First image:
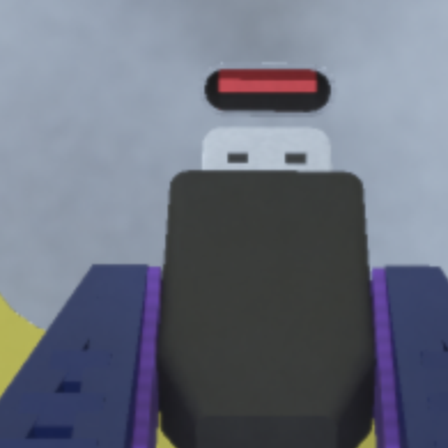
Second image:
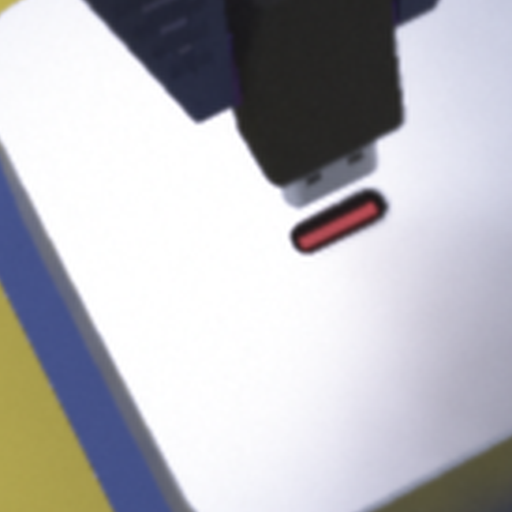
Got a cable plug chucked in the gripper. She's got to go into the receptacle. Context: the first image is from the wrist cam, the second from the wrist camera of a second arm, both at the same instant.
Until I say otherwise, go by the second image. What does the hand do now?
It's lined up and straight, so push it straight in.
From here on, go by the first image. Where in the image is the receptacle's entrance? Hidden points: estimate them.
(267, 90)
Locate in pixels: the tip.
(266, 146)
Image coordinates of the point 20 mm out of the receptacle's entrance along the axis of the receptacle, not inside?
(267, 210)
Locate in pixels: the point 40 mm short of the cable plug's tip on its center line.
(266, 442)
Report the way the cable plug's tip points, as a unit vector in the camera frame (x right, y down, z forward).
[-0.03, -0.67, 0.74]
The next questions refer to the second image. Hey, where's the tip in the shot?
(329, 178)
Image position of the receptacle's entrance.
(337, 222)
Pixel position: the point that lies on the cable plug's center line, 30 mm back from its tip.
(303, 25)
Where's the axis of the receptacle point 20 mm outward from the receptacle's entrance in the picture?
(321, 129)
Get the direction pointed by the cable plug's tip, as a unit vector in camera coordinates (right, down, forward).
[0.07, 0.59, 0.81]
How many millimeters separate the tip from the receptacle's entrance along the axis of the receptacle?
9.8 mm
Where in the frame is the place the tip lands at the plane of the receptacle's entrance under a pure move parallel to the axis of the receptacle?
(337, 222)
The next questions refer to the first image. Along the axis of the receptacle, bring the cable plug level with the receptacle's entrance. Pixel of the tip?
(267, 90)
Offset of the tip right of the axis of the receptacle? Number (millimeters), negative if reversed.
-0.1
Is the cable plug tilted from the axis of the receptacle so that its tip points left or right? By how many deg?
0°
